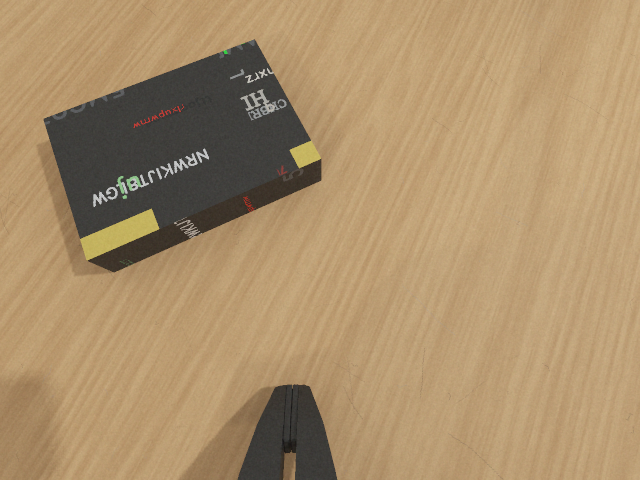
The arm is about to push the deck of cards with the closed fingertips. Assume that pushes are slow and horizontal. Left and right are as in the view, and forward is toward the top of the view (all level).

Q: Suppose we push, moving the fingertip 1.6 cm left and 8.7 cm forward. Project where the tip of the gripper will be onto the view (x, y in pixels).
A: (260, 170)

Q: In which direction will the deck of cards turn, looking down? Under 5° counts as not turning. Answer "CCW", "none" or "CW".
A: CCW

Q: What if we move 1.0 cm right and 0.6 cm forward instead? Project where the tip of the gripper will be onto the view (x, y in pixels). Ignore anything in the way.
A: (322, 371)

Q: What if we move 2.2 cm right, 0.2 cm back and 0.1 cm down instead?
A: (356, 397)
